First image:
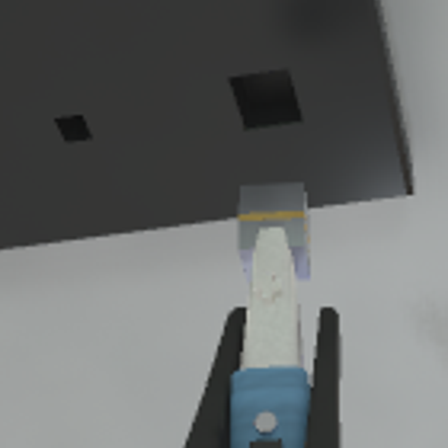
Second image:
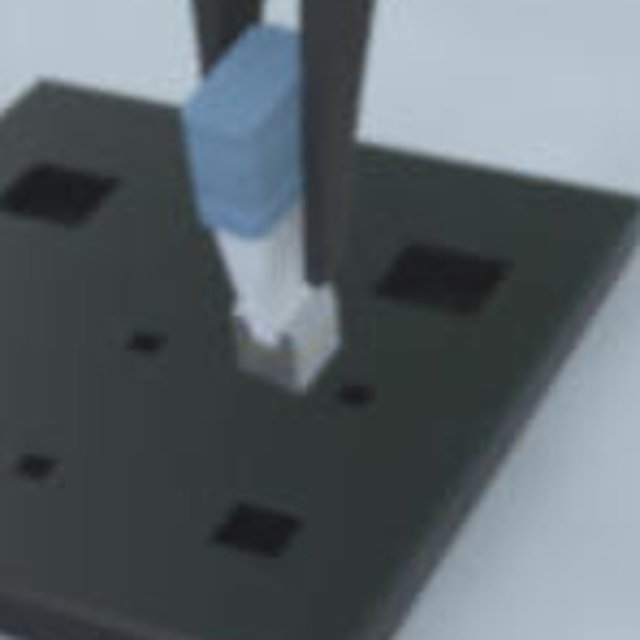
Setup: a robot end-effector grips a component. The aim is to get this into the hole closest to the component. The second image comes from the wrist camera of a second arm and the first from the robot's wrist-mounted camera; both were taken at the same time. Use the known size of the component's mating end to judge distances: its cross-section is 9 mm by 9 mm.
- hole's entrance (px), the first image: [265, 100]
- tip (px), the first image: [275, 200]
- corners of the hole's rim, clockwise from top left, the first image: [227, 78], [287, 69], [302, 121], [245, 129]
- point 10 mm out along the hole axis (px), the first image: [259, 133]
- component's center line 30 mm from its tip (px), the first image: [275, 389]
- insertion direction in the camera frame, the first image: [-0.01, -0.67, 0.74]
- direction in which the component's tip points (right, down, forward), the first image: [-0.08, -0.85, 0.53]
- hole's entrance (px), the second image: [256, 528]
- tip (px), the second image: [290, 358]
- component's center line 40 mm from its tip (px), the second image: [258, 126]
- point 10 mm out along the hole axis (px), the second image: [256, 469]
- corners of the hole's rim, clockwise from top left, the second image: [238, 497], [306, 516], [275, 559], [206, 540]
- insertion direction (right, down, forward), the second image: [0.05, 0.77, 0.64]
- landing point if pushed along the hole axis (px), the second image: [289, 536]
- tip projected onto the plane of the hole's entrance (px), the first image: [292, 95]
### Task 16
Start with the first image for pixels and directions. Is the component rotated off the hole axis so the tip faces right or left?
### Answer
left
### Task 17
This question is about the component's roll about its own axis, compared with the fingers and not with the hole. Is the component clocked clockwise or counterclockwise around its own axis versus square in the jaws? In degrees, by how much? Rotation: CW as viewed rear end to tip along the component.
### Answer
clockwise, 1°
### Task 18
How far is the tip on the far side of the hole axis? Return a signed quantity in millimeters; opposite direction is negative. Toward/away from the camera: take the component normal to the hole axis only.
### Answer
-2.0
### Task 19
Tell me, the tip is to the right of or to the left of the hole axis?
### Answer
right
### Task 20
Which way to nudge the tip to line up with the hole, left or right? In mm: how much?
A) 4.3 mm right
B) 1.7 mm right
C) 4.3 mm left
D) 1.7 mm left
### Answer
C
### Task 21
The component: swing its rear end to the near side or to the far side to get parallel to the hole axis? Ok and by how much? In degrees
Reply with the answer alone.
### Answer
near side, 15°
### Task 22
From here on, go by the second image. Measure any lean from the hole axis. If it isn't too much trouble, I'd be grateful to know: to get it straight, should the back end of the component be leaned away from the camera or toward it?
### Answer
Away
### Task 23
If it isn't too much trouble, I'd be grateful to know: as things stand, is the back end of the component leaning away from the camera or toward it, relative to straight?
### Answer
Toward
